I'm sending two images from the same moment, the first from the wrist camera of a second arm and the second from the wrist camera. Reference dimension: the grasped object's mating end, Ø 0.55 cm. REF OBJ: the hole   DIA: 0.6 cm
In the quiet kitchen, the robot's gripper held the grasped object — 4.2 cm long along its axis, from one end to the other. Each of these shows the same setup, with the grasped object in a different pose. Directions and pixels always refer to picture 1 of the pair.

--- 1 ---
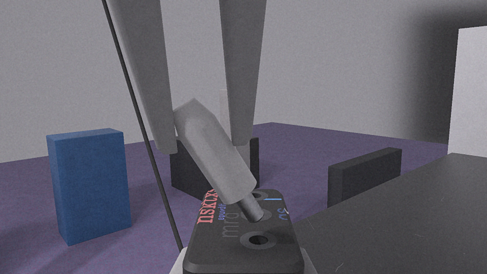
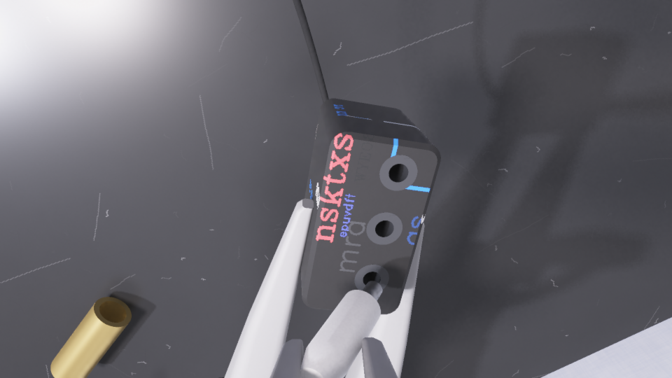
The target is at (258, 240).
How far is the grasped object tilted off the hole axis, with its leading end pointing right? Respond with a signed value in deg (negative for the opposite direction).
30
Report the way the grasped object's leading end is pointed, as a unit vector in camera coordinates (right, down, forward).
[0.51, 0.82, 0.27]
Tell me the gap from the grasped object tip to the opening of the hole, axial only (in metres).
0.0064

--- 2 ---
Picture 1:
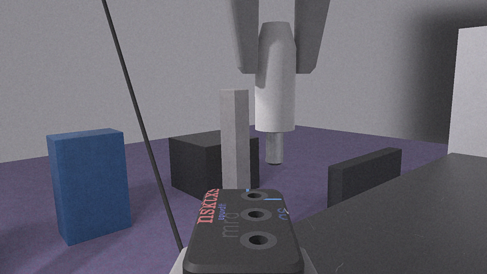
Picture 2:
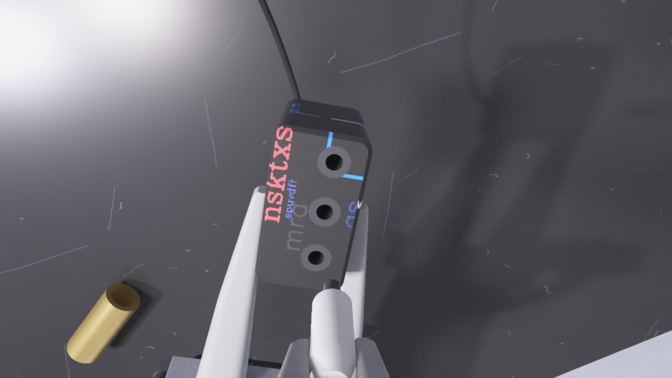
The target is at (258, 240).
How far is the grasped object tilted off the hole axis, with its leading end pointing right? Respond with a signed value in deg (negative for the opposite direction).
0
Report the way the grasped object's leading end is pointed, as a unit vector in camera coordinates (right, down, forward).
[0.01, 0.98, 0.18]
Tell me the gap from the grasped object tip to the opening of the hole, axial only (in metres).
0.0232

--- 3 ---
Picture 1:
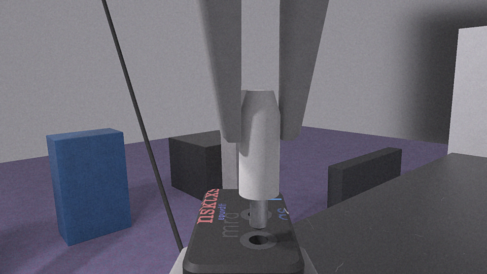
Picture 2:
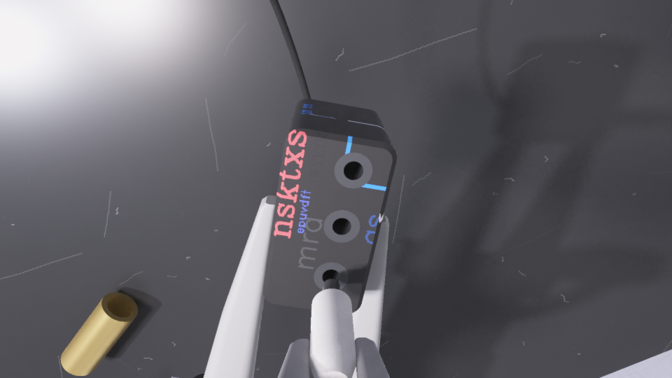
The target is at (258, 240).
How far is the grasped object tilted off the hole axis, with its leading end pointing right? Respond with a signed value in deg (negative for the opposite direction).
0
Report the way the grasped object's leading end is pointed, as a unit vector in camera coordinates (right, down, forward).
[0.00, 0.98, 0.19]
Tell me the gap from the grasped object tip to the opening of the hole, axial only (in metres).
0.0044

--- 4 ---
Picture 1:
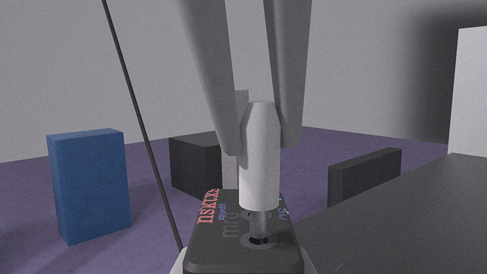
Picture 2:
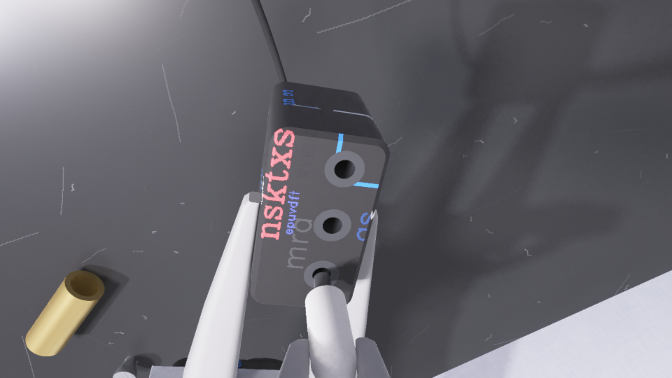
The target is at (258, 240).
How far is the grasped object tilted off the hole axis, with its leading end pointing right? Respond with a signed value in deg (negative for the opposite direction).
0
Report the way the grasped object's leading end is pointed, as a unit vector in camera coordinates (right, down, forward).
[0.00, 0.98, 0.19]
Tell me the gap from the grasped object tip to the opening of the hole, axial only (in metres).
0.0011

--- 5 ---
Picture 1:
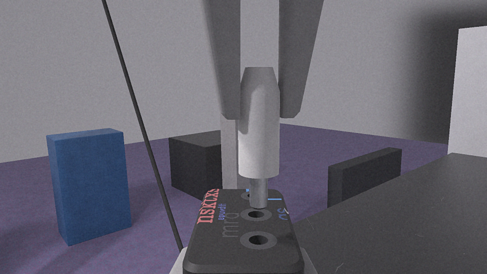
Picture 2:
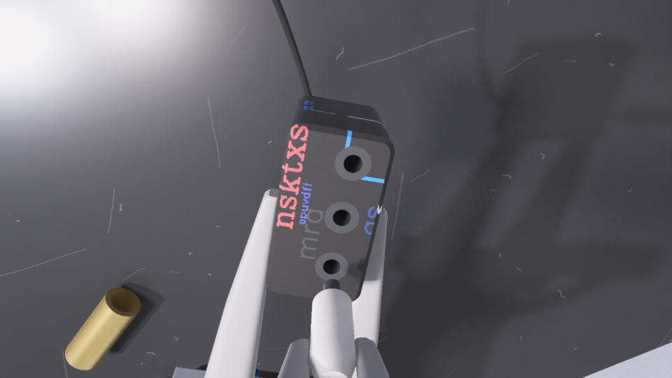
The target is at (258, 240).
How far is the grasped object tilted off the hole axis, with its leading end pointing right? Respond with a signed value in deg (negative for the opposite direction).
0
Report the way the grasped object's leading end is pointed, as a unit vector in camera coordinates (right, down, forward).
[0.01, 0.98, 0.19]
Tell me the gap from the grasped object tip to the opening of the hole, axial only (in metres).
0.0108
